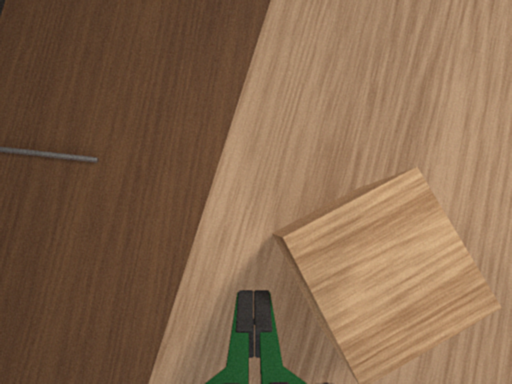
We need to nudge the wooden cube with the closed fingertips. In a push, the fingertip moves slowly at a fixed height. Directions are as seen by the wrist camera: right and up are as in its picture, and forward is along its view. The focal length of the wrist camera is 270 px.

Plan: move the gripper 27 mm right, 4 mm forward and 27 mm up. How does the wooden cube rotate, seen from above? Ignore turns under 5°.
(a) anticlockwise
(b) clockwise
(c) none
b

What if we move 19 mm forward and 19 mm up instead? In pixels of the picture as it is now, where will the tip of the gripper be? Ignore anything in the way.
(254, 253)

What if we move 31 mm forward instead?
(254, 281)

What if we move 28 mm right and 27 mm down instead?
(311, 358)
